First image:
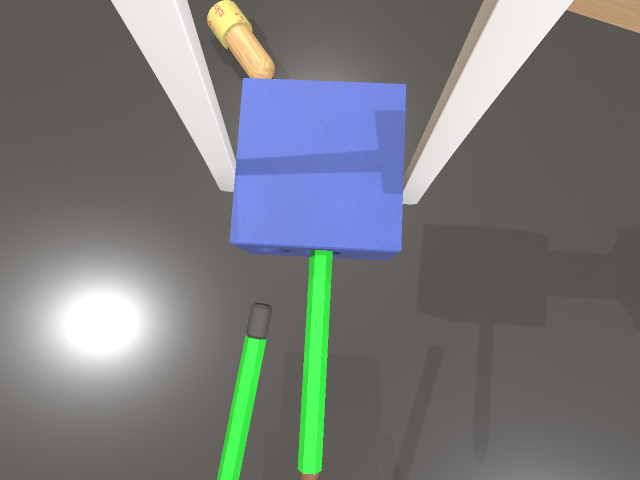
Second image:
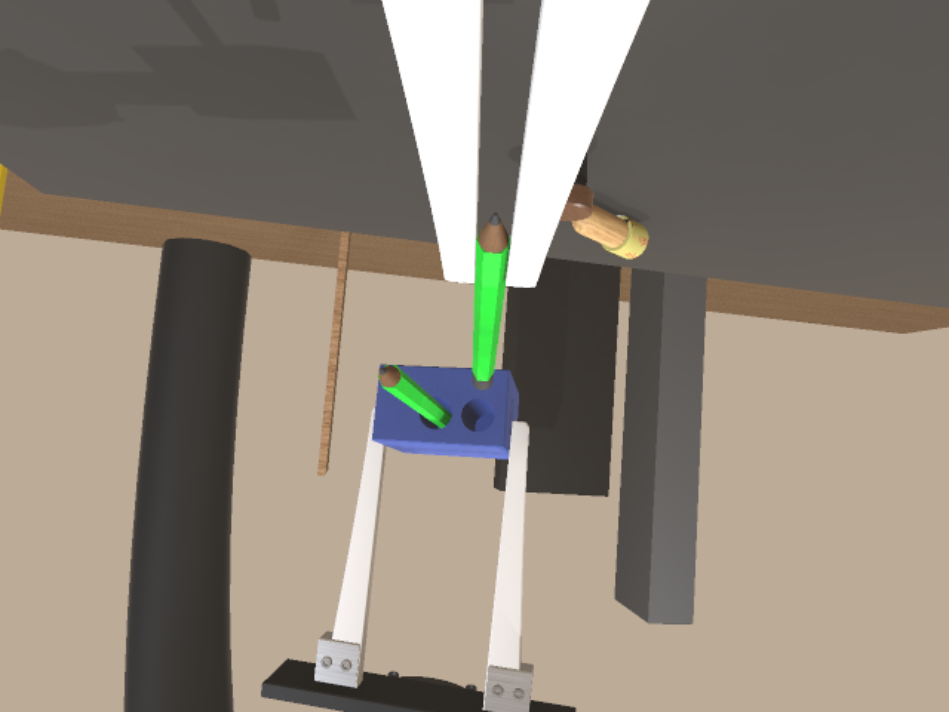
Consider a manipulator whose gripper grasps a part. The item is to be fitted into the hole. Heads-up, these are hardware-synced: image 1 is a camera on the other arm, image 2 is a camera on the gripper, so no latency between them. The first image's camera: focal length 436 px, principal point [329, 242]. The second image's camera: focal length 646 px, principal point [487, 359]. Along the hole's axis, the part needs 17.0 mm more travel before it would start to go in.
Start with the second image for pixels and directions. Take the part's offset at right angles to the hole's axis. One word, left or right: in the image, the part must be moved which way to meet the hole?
left

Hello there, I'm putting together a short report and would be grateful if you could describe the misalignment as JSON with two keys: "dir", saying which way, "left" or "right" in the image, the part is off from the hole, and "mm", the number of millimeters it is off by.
{"dir": "right", "mm": 3.8}

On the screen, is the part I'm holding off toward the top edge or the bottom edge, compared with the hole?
top

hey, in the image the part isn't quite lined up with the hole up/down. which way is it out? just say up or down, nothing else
up

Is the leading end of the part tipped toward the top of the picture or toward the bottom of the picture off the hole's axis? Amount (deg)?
4 deg down

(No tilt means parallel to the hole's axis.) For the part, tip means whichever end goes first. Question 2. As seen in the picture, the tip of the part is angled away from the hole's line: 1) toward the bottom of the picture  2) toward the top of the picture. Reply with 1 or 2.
1

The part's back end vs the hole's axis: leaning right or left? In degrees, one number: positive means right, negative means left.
8

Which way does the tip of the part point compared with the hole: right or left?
Left

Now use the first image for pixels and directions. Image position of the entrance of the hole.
[271, 250]

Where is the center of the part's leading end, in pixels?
[262, 304]

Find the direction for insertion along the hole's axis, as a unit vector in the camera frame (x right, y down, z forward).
[0.05, -0.99, 0.13]

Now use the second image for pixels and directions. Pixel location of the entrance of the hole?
[477, 415]

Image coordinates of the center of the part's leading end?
[482, 381]

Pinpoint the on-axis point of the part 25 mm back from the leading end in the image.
[484, 358]

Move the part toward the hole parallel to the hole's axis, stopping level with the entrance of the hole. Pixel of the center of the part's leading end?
[488, 390]

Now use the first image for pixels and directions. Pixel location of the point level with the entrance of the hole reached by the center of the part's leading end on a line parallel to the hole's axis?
[266, 252]

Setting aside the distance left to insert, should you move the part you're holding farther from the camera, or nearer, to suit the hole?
Nearer
